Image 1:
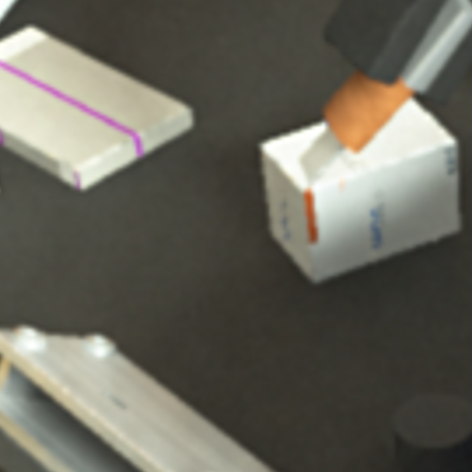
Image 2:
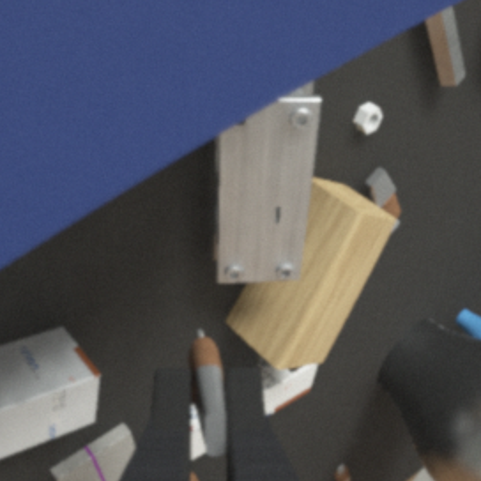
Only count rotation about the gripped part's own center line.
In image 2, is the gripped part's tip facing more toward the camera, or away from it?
away
